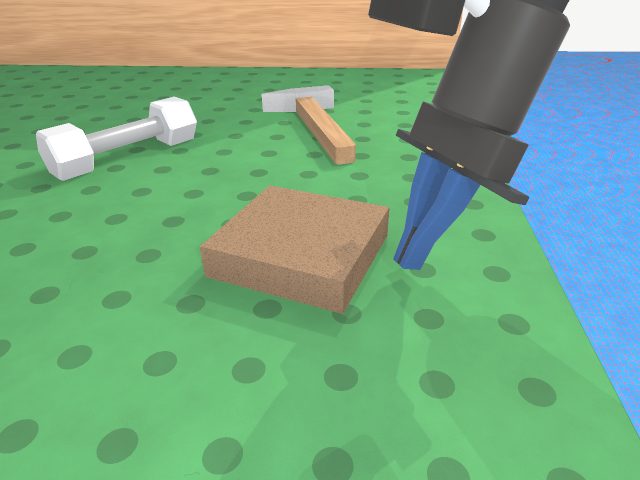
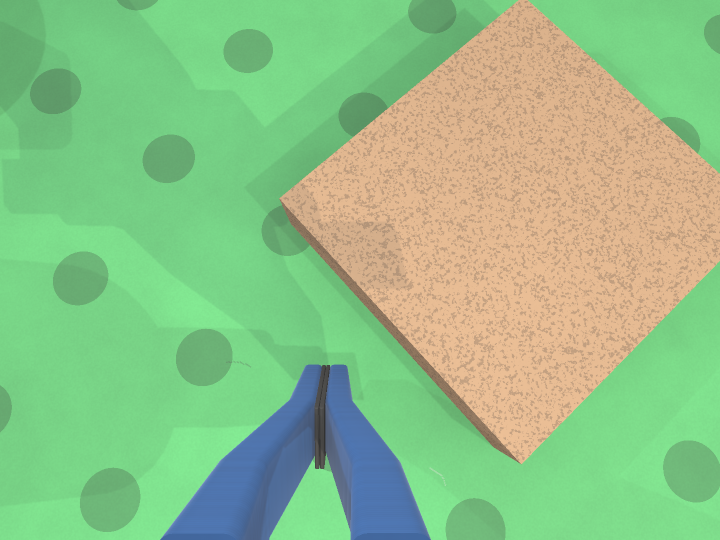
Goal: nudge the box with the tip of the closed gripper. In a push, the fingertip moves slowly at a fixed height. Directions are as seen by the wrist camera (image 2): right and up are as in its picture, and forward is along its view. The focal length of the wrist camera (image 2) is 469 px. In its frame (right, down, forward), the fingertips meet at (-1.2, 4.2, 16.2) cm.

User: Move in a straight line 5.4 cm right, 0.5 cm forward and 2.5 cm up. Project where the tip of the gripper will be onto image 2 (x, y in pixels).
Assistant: (478, 316)

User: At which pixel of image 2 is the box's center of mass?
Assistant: (508, 219)

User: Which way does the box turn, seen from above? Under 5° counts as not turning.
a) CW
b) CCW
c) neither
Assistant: b
